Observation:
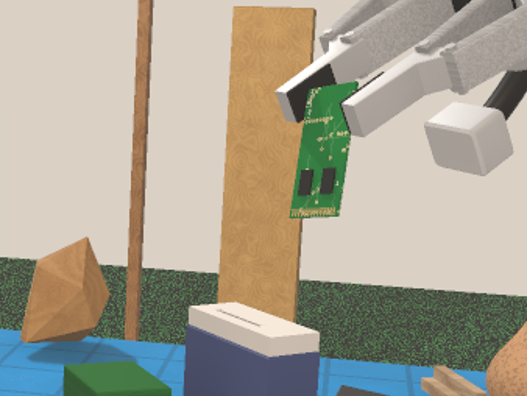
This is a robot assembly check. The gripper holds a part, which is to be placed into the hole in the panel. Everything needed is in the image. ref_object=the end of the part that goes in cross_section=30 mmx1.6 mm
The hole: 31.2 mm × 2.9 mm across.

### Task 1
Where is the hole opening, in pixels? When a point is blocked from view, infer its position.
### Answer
(239, 317)
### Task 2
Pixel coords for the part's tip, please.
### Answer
(313, 217)
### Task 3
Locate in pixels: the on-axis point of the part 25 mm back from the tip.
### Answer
(321, 161)
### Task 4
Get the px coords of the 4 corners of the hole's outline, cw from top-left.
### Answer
(216, 309), (221, 309), (264, 325), (259, 325)
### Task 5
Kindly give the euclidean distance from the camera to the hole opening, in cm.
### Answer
54.8 cm
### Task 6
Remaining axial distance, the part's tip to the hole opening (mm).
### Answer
40.9 mm
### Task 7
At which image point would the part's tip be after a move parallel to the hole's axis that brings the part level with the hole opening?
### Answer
(307, 308)
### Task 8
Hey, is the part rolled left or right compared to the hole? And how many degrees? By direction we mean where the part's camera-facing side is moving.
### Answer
2 degrees right
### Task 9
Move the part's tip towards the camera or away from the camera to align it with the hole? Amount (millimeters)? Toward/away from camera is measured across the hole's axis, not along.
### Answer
Hard to tell from this view: somewhere between 29.0 mm towards and 16.0 mm towards. A closer look or another angle would help.
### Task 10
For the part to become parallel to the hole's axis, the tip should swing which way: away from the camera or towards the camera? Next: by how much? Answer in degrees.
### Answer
18 degrees away
